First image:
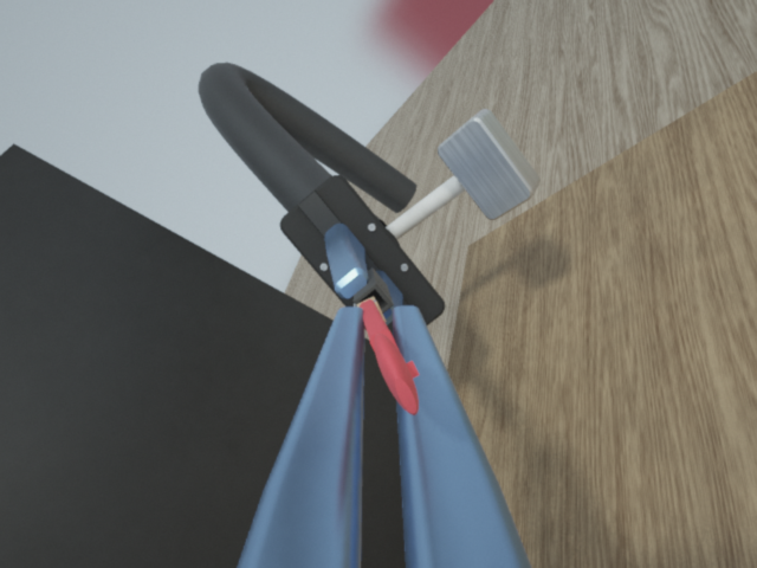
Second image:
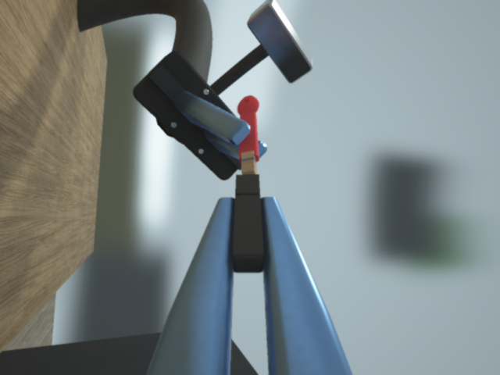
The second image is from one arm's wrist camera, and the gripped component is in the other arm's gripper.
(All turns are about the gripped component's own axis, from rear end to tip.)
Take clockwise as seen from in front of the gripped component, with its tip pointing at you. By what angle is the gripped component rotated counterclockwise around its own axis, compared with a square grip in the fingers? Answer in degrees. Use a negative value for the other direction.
-24
